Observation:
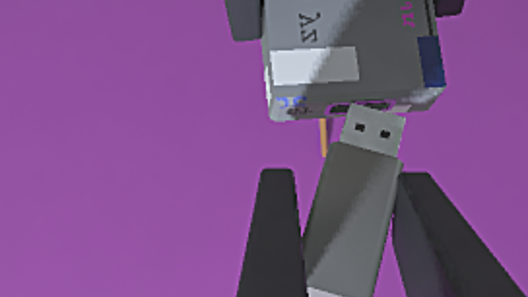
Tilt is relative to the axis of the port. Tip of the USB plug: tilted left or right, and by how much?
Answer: Right by 18°
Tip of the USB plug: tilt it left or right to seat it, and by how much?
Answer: Left by 18°
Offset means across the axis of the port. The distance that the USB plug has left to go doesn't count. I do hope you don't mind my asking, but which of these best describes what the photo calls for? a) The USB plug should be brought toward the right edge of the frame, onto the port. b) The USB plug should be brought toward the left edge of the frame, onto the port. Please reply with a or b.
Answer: b
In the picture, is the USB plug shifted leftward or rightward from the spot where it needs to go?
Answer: It's shifted rightward.
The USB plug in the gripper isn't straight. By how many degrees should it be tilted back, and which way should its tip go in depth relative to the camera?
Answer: 21°, tip toward the camera
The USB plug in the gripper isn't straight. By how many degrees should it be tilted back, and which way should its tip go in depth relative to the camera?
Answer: 21°, tip toward the camera
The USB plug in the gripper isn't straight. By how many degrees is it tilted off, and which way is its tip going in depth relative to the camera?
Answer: 21°, tip away from the camera
